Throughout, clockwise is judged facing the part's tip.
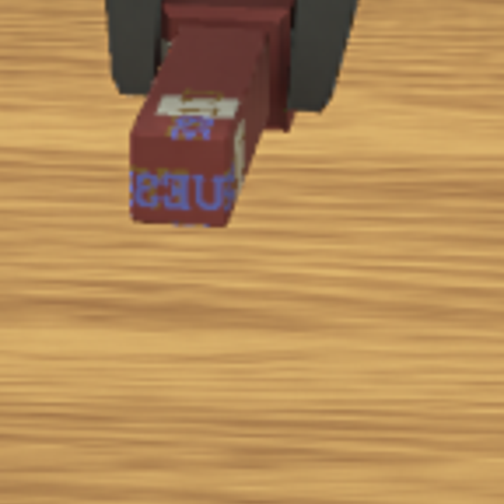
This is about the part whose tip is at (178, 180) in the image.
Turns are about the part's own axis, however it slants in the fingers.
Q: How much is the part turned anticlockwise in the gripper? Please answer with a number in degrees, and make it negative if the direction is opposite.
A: 3.3
